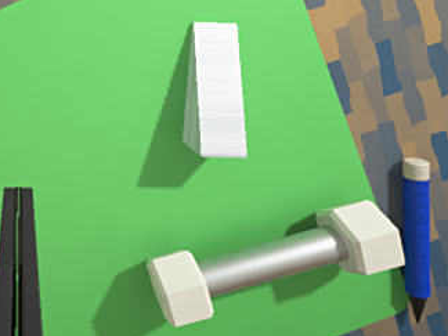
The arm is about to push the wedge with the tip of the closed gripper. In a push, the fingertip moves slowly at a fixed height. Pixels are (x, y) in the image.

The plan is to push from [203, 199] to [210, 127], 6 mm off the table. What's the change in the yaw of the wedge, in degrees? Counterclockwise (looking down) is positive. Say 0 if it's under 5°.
0
